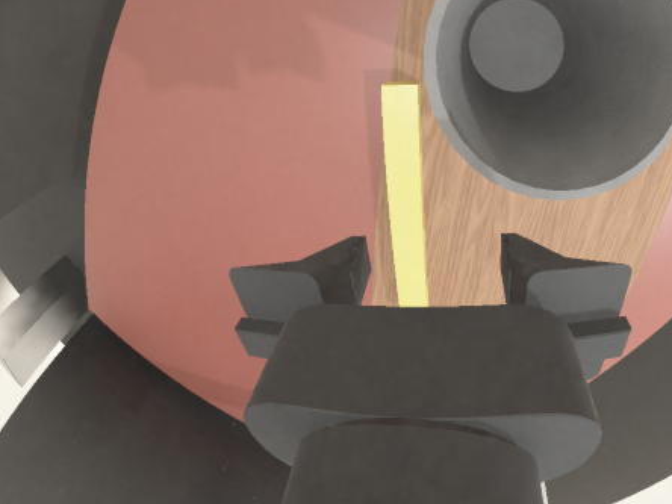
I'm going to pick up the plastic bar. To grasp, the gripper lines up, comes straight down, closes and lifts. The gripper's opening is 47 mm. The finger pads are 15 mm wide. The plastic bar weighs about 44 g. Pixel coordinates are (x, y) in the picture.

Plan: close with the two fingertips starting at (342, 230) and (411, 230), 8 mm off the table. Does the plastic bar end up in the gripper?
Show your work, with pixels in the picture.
Way in: a finger hits the plastic bar at (410, 224).
Answer: No
